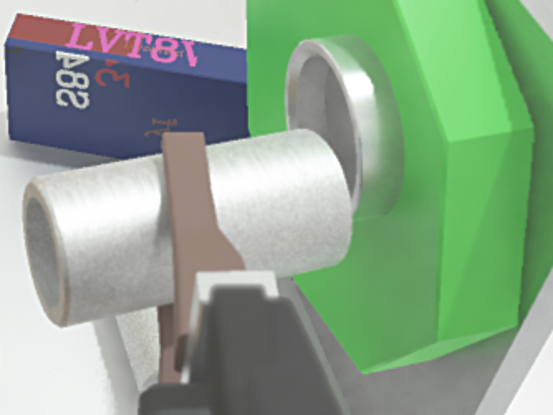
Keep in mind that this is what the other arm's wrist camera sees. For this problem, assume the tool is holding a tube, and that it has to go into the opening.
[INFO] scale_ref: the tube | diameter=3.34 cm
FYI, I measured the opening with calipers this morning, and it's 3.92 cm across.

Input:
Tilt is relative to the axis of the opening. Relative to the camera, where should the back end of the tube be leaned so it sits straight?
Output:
Away from the camera

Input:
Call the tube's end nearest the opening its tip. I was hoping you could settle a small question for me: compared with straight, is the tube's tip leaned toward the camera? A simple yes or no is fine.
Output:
No

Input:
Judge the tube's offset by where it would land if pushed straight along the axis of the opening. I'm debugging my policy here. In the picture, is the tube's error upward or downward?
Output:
Downward

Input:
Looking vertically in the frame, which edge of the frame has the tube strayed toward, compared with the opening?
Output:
The bottom edge

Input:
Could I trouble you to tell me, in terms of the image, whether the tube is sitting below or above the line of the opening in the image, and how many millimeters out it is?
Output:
Below, 15.6 mm

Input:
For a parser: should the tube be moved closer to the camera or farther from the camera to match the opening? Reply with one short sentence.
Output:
It should be moved farther from the camera.
